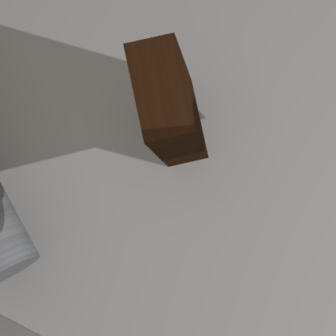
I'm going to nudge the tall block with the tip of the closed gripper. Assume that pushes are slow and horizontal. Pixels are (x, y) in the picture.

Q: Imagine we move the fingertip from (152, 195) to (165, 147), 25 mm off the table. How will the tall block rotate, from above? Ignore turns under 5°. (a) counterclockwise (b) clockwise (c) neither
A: c
